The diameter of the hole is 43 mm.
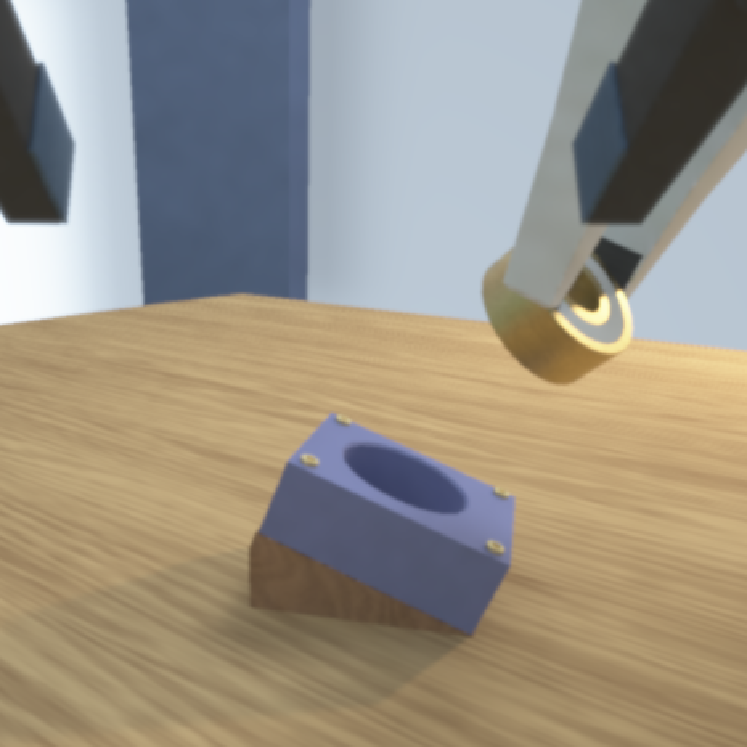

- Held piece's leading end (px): (535,321)
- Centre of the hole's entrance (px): (405,475)
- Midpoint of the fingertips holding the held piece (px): (562,303)
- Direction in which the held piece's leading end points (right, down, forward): [-0.53, 0.39, 0.75]
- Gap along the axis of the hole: 60.1 mm
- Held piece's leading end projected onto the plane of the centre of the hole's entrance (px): (449,491)
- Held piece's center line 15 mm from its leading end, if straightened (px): (559,274)
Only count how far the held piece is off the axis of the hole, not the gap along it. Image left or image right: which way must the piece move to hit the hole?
Image left
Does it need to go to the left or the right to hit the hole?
left
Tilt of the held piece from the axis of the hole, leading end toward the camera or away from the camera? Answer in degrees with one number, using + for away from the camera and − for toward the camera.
26.0
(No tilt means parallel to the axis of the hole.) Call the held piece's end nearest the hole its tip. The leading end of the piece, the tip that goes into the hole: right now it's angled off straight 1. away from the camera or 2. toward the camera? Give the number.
1
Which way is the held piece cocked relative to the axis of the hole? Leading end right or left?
Left
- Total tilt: 34.5°
